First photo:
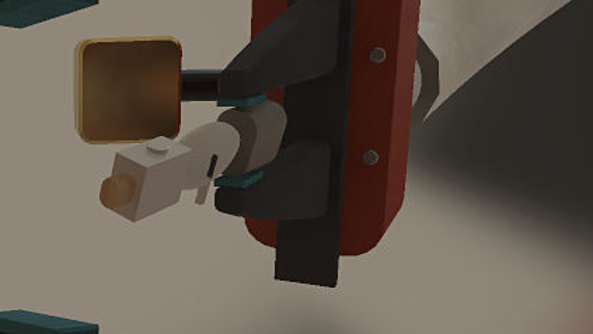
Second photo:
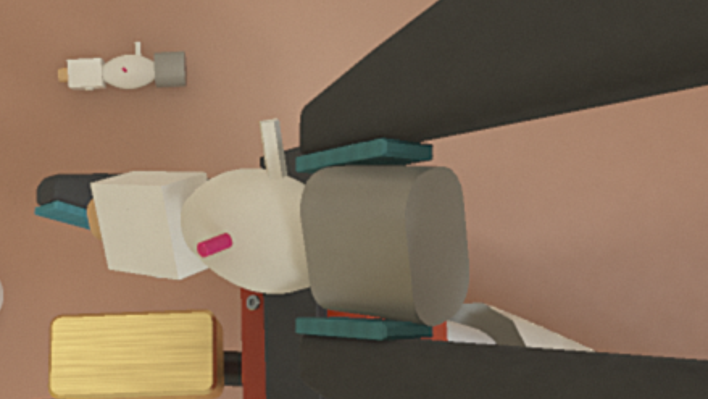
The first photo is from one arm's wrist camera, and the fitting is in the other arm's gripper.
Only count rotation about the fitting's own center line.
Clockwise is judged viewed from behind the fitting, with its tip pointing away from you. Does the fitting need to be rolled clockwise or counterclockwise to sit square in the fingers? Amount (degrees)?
Clockwise, 18°
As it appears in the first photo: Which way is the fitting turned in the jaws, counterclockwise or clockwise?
Clockwise
